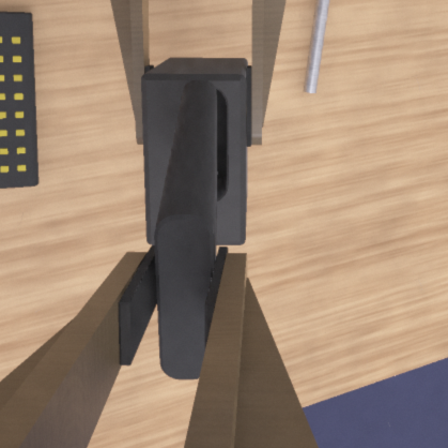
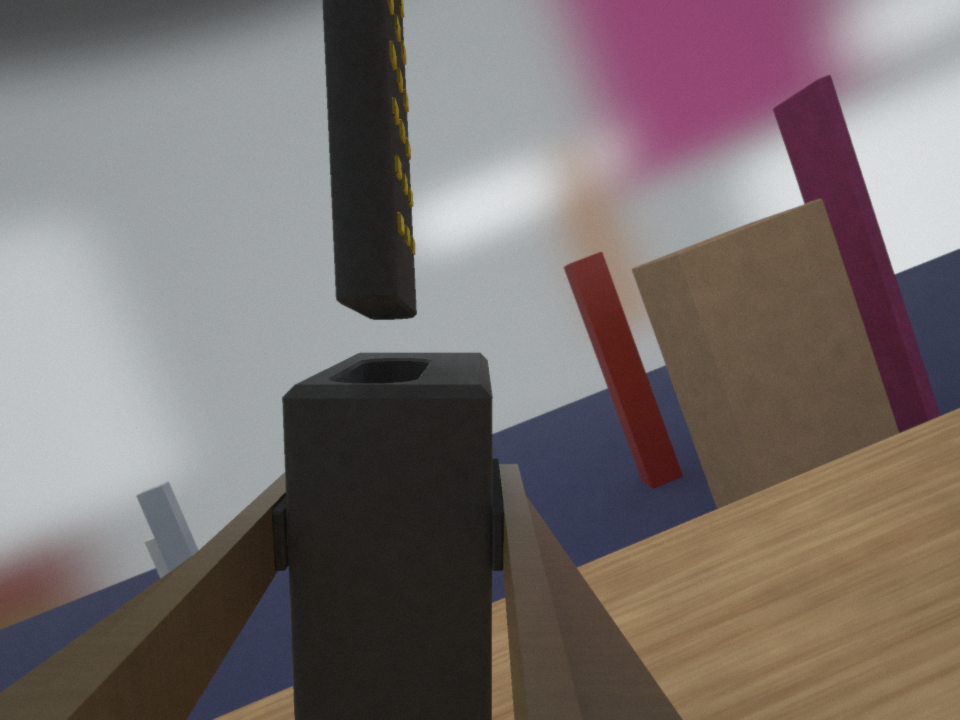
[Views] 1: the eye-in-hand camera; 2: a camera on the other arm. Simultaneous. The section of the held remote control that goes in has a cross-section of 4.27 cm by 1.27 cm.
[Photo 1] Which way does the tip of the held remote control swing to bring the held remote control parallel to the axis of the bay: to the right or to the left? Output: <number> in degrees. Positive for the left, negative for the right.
-3
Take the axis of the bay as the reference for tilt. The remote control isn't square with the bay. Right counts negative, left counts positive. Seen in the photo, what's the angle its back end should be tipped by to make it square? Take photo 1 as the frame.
3°
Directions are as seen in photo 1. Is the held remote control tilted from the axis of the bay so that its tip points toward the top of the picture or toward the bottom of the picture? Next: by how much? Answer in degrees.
up, 8°
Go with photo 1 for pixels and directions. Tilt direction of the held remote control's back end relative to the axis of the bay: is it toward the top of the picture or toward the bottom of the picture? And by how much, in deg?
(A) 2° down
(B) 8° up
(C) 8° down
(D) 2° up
C
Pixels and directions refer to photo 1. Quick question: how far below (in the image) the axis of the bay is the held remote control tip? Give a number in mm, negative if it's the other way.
-8
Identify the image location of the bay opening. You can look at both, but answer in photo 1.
(204, 145)
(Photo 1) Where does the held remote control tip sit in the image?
(200, 133)
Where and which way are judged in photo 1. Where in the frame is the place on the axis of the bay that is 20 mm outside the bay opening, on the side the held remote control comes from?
(200, 156)
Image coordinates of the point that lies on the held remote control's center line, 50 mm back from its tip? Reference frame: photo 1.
(196, 185)
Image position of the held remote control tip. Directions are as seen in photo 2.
(381, 311)
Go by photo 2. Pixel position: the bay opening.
(386, 368)
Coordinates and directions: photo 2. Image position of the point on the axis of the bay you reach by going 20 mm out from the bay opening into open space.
(384, 285)
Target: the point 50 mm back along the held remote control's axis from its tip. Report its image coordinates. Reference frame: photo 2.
(371, 94)
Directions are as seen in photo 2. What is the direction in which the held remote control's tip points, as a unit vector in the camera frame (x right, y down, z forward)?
[0.05, 1.00, -0.02]
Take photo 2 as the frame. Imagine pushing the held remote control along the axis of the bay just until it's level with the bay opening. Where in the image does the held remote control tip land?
(382, 372)
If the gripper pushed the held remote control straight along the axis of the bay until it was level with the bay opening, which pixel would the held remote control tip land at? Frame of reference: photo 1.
(203, 126)
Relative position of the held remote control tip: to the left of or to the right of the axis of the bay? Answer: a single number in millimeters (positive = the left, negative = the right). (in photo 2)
1
